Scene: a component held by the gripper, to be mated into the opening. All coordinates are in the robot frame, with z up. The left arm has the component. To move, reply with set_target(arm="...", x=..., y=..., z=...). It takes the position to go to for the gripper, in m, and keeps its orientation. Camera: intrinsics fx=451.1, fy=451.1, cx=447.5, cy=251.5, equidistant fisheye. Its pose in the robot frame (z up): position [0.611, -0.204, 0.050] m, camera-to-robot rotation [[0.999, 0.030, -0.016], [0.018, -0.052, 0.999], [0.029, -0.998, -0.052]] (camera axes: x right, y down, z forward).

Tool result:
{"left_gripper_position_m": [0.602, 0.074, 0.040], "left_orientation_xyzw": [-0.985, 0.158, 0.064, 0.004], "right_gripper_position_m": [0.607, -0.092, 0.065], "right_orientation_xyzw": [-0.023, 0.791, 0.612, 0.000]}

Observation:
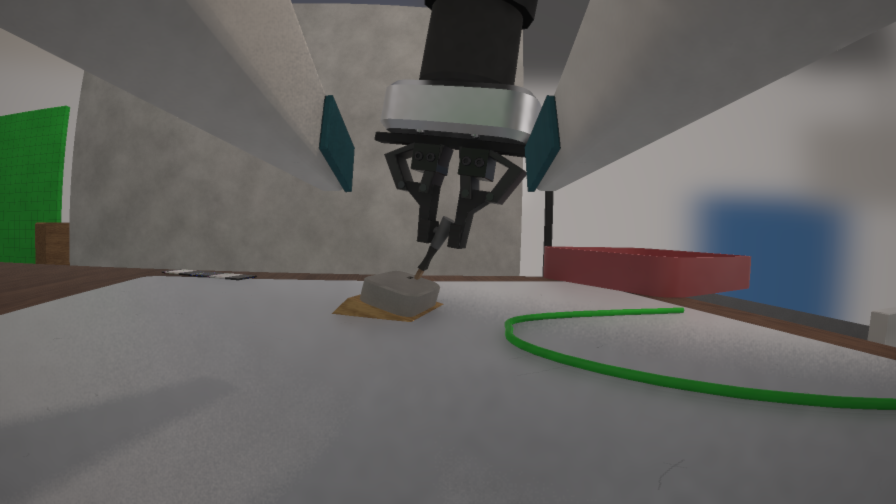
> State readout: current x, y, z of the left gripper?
[0.602, 0.074, 0.040]

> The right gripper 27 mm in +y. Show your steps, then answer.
Now at [0.607, -0.092, 0.065]
Move by [0.000, 0.027, 0.000]
x: 0.607 + 0.000 = 0.607
y: -0.092 + 0.027 = -0.065
z: 0.065 + 0.000 = 0.065
Answer: set_target(arm="right", x=0.607, y=-0.065, z=0.065)
